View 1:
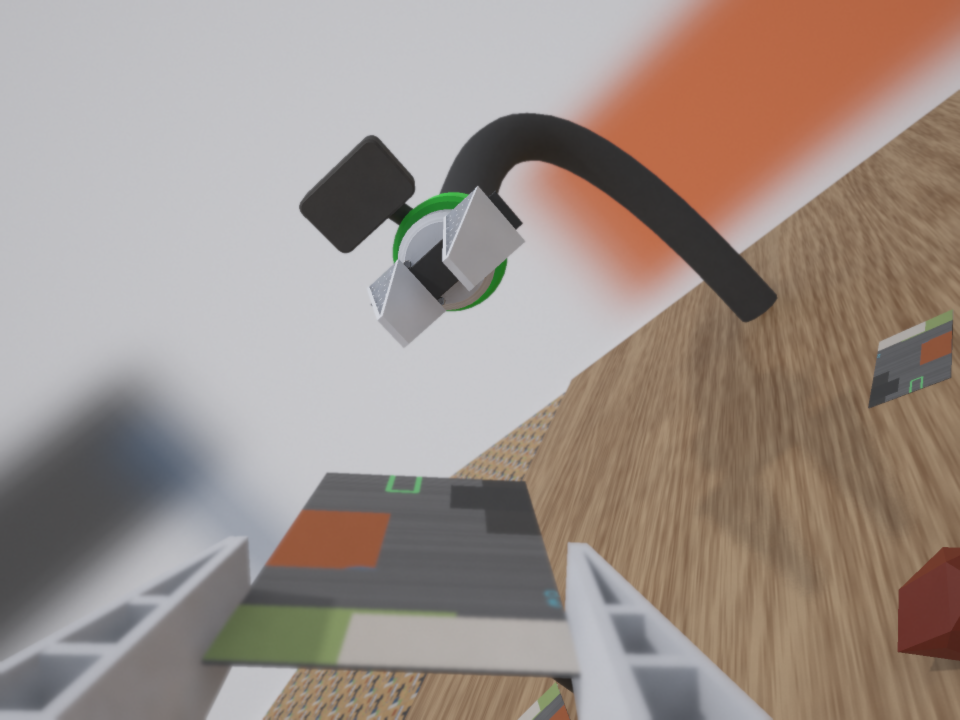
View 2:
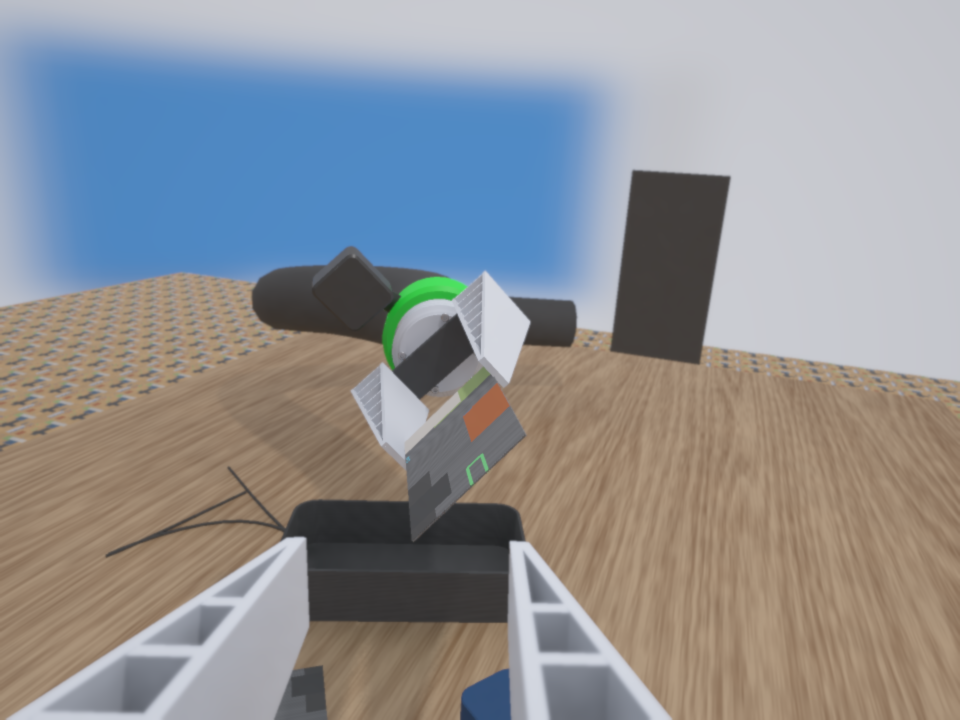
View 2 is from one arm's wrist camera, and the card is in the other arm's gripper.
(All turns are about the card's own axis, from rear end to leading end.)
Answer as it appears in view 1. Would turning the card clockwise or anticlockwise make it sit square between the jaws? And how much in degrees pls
anticlockwise, 2°
